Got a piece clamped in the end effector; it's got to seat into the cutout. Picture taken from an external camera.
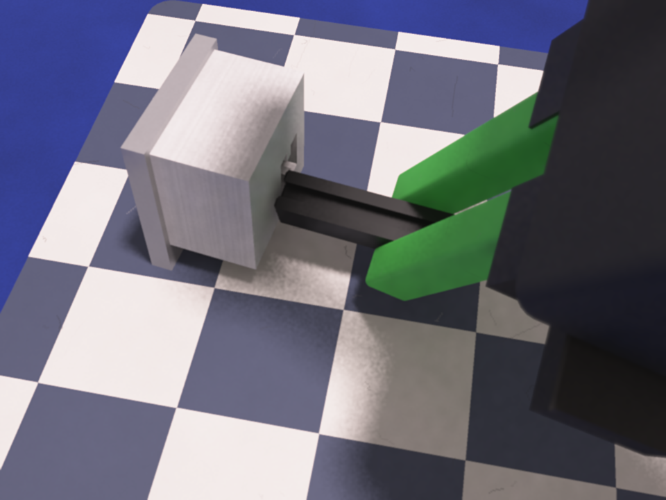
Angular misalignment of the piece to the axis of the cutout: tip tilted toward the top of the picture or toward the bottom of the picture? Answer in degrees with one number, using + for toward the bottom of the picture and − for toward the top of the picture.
0
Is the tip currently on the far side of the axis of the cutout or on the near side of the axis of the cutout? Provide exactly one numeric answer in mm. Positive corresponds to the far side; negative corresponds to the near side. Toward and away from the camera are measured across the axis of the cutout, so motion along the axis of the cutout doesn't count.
-4.0
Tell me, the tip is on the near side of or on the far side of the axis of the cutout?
Near side
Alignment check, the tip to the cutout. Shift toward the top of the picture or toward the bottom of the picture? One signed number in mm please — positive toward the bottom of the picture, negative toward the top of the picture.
-9.5
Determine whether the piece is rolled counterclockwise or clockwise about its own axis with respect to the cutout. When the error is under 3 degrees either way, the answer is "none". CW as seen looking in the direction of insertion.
Counterclockwise
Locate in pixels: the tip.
(282, 195)
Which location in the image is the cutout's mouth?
(289, 164)
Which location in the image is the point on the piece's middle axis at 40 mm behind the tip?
(411, 231)
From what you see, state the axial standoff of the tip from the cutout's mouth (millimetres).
1.3 mm
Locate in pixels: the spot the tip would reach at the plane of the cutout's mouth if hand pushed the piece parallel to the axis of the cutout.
(278, 194)
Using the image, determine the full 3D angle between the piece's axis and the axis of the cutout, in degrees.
0 degrees
